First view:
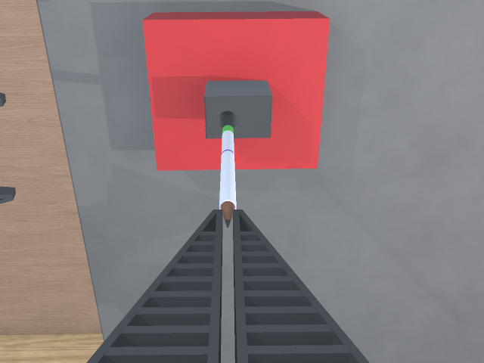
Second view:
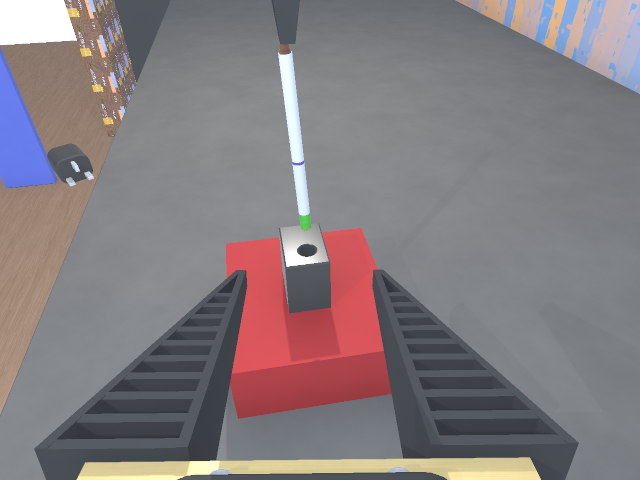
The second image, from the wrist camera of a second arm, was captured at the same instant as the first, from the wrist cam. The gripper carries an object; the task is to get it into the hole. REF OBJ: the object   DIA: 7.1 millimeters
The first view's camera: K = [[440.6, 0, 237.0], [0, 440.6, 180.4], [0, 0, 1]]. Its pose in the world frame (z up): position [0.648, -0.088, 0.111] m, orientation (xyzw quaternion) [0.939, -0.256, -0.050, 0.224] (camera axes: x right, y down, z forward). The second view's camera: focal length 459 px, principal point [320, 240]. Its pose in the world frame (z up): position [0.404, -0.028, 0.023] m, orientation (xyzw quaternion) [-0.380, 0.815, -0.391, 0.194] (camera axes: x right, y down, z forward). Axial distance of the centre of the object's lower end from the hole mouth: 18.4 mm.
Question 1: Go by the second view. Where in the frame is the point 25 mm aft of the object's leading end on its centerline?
[302, 196]
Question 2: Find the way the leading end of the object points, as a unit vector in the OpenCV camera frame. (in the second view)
[0.08, 0.78, 0.62]
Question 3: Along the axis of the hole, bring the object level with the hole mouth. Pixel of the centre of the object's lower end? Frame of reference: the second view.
[307, 249]
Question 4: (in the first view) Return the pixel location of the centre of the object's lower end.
[227, 129]
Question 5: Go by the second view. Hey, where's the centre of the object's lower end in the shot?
[306, 228]
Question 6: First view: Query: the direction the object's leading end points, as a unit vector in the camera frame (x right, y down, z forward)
[-0.02, -0.39, 0.92]
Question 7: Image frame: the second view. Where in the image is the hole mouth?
[307, 250]
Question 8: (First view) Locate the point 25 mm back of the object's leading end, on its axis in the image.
[227, 142]
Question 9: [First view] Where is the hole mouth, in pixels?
[227, 120]
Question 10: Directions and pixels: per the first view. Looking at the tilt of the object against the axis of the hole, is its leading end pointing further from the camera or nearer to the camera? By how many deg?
3° further
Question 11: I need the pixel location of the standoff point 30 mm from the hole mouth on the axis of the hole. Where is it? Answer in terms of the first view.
[227, 136]
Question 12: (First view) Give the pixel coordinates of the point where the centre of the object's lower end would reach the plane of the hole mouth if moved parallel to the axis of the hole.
[227, 120]
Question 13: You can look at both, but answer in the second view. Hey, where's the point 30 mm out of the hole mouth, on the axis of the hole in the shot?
[305, 213]
